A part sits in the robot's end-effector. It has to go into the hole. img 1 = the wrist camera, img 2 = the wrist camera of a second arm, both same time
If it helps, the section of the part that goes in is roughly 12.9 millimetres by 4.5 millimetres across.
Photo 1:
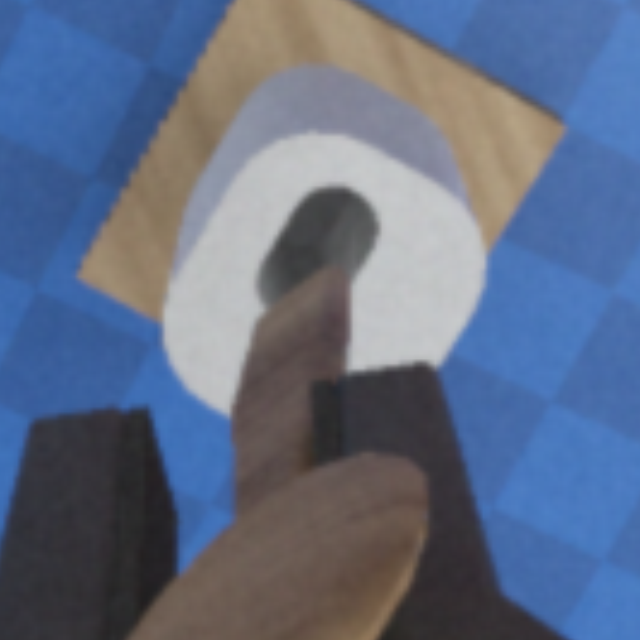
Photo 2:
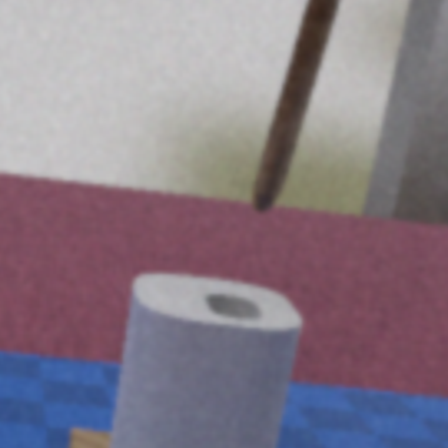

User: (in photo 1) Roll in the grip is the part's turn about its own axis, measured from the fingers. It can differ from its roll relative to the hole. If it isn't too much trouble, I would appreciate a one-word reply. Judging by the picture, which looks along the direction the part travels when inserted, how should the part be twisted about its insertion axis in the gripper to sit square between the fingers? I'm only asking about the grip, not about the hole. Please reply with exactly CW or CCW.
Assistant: CW

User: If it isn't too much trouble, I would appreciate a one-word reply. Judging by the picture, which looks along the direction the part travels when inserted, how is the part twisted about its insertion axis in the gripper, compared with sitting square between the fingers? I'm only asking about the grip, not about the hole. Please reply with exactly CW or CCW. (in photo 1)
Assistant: CCW

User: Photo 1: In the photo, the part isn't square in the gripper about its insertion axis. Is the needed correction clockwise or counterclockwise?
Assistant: Clockwise

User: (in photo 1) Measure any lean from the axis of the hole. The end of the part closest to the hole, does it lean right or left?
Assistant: It leans right.

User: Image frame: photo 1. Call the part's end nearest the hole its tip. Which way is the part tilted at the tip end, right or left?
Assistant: Right

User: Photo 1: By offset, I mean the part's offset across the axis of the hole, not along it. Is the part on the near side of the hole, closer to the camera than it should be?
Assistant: Yes

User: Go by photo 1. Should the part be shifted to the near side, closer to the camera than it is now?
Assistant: No

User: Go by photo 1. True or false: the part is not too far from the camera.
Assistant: True

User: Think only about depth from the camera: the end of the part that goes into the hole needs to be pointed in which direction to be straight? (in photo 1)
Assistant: Toward the camera

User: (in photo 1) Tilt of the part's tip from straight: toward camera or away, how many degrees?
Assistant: Away, 6.9°

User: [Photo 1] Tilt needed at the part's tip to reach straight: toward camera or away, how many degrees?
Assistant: Toward, 6.9°

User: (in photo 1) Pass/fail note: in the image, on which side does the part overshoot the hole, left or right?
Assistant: Left

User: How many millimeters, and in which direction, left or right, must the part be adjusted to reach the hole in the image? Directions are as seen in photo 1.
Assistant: 1.8 mm, right

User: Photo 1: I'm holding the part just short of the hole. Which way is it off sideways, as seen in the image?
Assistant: Left.

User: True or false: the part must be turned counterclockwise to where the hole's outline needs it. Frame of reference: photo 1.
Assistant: True

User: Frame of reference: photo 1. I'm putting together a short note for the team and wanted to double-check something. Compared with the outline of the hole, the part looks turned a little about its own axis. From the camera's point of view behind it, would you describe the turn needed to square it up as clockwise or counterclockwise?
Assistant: Counterclockwise
